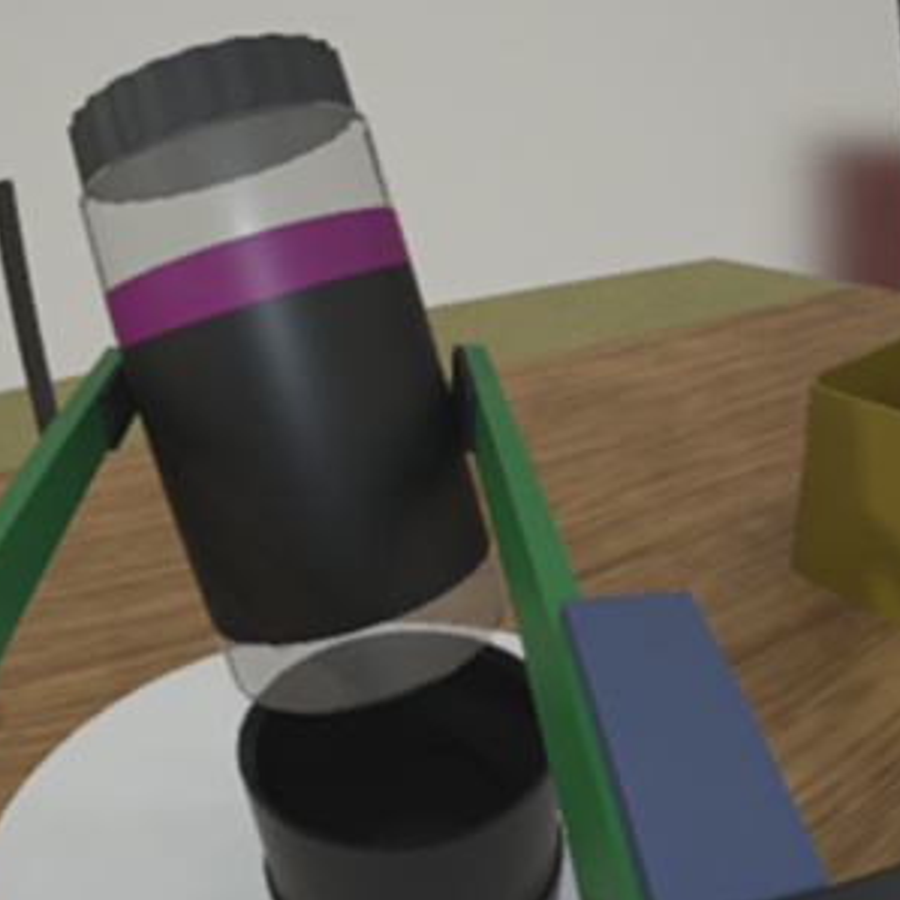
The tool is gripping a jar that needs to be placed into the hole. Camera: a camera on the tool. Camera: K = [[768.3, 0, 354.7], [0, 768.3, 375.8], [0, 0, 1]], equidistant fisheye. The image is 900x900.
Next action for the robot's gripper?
Swing the jar's top 10° right and 12° to the near side, pivoting on its lower end. Shift the jar 3.4 mm right and 5.1 mm to the near side. Then slide it straight in.
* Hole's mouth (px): (398, 725)
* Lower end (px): (370, 641)
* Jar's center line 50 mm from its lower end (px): (292, 397)
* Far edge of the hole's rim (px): (386, 640)
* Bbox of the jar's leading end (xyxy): [246, 584, 497, 712]
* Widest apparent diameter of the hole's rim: 294 px
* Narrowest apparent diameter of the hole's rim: 196 px
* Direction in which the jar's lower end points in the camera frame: [0.29, 0.95, 0.08]
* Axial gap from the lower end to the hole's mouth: 18.6 mm
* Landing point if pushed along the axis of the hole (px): (379, 711)
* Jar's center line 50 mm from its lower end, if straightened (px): (338, 400)
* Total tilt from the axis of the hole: 15°
